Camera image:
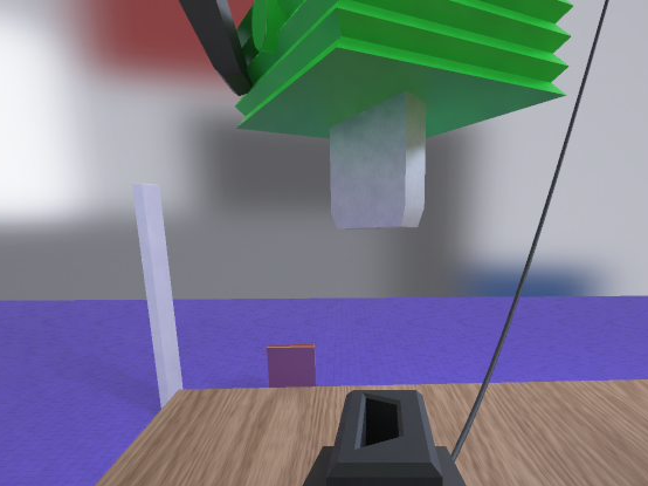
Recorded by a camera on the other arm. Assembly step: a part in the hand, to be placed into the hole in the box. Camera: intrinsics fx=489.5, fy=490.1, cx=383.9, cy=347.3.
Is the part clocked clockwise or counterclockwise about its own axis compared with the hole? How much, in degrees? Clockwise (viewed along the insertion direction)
Counterclockwise, 29.6 degrees

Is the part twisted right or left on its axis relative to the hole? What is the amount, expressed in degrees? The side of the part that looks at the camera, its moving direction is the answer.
Right, 29.6 degrees

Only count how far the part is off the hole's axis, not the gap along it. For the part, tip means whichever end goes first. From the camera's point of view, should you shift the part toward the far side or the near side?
The far side

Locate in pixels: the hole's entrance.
[380, 416]

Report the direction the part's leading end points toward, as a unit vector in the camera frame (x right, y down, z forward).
[0.00, 0.98, 0.22]

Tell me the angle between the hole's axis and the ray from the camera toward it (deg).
69.5 degrees

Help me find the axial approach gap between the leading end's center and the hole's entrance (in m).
0.0453 m

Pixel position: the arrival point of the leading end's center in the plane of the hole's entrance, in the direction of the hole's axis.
[379, 423]

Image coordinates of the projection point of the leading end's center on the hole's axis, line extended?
[380, 228]

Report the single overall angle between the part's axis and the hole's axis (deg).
0.2 degrees
